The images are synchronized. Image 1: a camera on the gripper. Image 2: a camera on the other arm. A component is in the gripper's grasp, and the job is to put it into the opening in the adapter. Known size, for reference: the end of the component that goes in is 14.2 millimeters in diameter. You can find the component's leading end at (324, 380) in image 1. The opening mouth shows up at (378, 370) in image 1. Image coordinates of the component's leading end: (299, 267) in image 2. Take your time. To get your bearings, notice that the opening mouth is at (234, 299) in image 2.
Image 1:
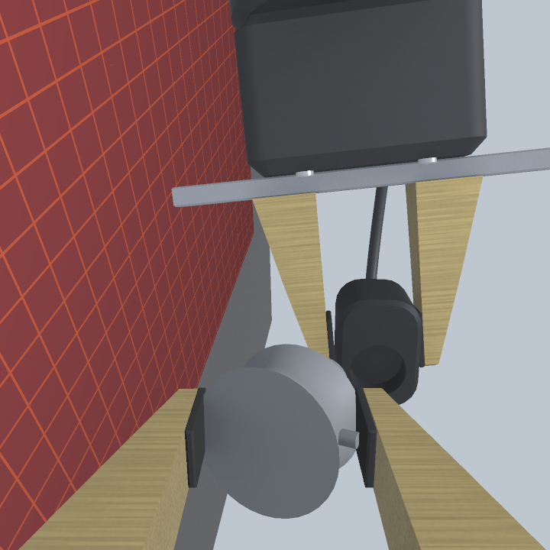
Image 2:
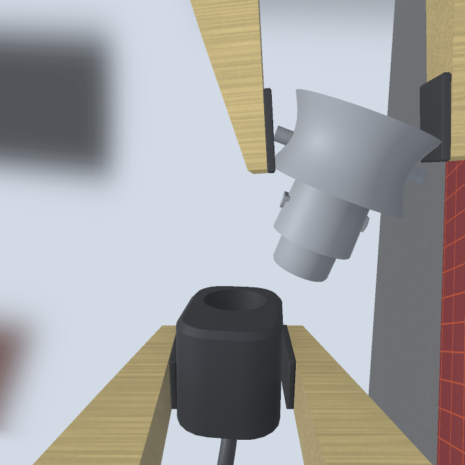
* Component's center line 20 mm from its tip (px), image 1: (296, 409)
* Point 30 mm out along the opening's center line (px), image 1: (392, 427)
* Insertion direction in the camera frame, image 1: [0.09, -0.26, 0.96]
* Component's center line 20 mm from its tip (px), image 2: (332, 192)
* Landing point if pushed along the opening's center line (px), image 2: (297, 303)
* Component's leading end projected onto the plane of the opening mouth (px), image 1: (324, 366)
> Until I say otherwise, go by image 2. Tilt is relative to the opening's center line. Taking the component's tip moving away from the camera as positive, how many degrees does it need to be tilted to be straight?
-5°
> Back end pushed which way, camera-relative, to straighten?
Away from the camera.
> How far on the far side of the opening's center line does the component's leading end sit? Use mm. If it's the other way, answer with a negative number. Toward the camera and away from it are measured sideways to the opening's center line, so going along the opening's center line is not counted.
-1.1
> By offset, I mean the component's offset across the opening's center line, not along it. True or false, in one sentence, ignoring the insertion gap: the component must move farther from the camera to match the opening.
True, it must move farther from the camera.
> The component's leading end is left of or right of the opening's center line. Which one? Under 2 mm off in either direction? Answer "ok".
Right
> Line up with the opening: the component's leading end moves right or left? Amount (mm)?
15.8 mm left
